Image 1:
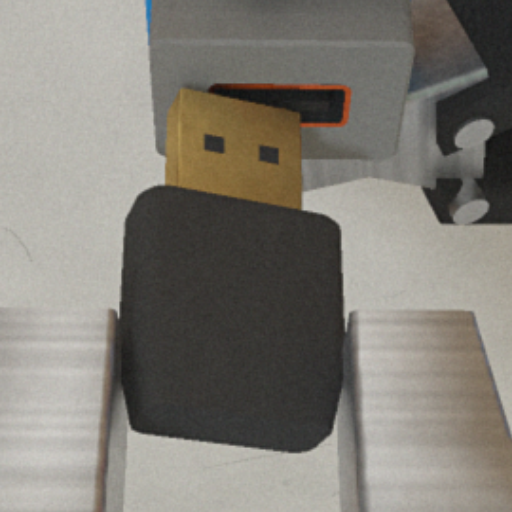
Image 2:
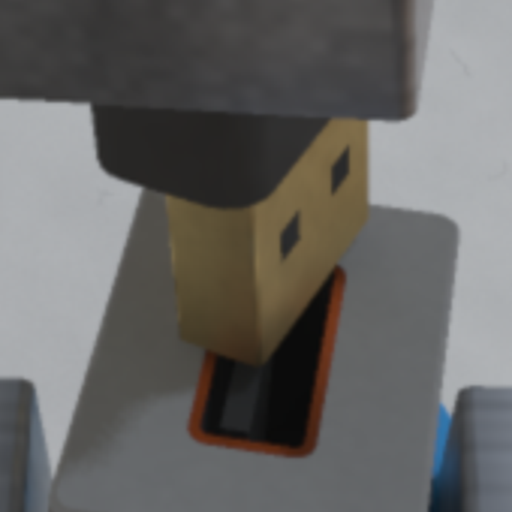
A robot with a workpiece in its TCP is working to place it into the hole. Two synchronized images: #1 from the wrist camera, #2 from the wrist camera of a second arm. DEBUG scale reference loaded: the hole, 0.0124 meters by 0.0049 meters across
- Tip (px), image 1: (234, 111)

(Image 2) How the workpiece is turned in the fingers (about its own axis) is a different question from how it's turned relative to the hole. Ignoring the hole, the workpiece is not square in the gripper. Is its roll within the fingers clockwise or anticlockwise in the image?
Clockwise

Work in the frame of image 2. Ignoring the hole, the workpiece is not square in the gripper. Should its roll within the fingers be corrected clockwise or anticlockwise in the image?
Anticlockwise

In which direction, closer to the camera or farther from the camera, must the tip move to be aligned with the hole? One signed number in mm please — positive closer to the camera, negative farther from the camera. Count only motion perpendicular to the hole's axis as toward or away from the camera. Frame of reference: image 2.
4.3

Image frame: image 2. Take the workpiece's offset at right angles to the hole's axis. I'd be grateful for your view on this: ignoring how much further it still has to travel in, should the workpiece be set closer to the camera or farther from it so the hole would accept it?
closer

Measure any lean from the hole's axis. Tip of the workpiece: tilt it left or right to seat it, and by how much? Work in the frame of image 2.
Left by 6°
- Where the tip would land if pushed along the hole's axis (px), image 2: (276, 288)

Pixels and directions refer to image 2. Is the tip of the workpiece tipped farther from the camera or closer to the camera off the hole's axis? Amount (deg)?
0 degrees

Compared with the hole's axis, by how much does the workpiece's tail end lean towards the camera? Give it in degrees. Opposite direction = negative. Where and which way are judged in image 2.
0

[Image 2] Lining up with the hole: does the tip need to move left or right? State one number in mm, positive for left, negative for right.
0.0
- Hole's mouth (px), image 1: (278, 105)
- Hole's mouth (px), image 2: (270, 348)

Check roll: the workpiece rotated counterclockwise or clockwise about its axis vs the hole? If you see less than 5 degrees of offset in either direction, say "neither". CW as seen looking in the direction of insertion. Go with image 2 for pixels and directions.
Clockwise

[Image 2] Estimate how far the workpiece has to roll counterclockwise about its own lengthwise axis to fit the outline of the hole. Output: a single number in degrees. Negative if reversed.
19
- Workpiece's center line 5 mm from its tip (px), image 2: (273, 201)
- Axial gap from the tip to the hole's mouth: 0.6 mm
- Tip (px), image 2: (276, 279)

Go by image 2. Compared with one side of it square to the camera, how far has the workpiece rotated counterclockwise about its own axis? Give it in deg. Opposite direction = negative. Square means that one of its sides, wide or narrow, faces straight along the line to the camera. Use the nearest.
-29
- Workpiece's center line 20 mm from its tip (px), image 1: (232, 299)
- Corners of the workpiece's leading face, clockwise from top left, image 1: (180, 85), (301, 111), (284, 136), (166, 112)
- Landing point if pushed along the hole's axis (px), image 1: (234, 107)
